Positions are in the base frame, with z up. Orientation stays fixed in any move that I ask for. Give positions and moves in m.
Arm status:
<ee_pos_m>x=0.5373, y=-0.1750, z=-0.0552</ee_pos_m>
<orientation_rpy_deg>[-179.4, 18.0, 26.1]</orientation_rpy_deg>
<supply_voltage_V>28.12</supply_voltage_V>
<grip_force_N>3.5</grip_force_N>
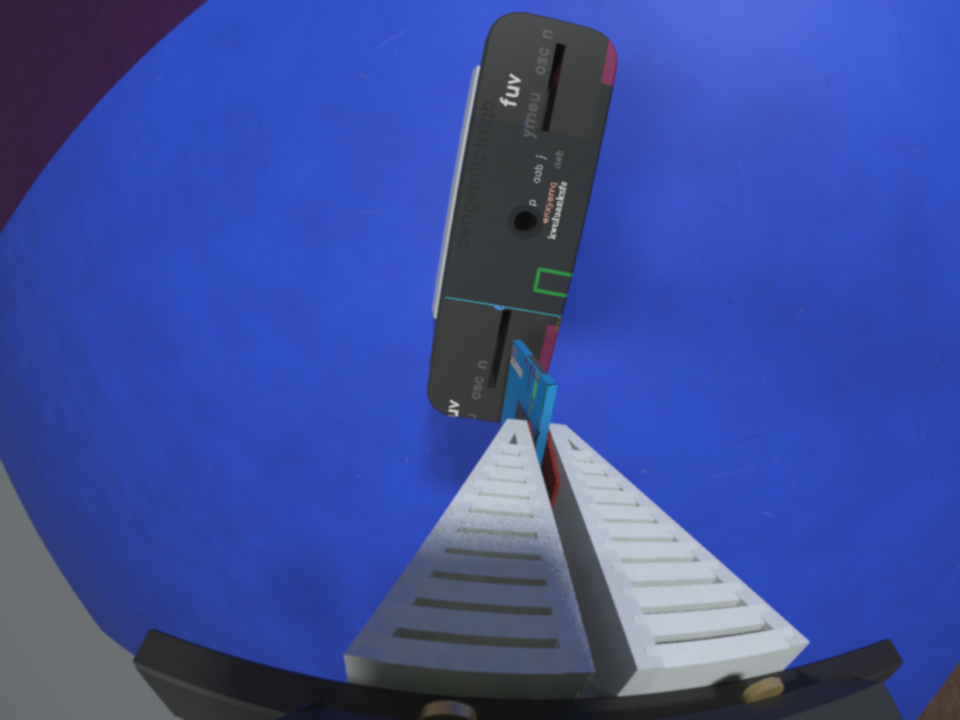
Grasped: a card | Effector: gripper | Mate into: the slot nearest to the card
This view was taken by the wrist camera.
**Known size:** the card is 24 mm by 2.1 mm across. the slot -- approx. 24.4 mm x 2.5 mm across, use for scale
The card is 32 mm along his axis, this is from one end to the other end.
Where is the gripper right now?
x=0.5373, y=-0.1750, z=-0.0552
